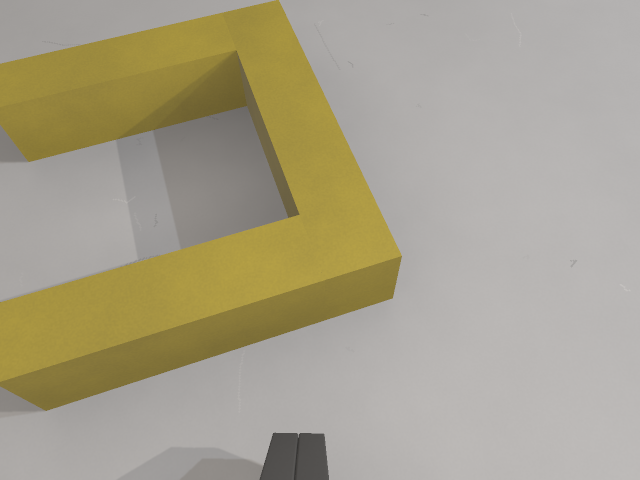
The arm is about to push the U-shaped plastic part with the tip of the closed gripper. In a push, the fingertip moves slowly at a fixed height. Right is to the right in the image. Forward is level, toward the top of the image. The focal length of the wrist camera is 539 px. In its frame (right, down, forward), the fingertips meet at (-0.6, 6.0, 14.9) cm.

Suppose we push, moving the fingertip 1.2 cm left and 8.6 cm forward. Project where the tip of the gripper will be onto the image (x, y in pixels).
(269, 200)

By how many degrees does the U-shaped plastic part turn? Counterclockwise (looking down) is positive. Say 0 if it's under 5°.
8
